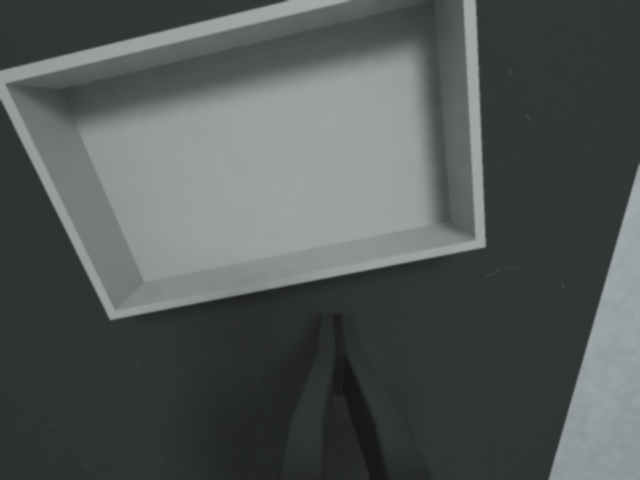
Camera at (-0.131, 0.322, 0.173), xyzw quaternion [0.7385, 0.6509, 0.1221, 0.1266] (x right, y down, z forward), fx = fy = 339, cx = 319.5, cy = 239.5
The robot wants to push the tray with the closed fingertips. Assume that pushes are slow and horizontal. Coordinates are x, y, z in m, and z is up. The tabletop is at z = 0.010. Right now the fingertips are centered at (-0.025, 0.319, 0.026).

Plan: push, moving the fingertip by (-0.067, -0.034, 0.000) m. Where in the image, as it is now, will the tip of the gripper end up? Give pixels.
(245, 216)

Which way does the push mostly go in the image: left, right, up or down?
up

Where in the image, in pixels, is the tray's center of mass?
(268, 161)

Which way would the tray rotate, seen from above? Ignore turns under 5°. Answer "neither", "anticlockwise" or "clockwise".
clockwise
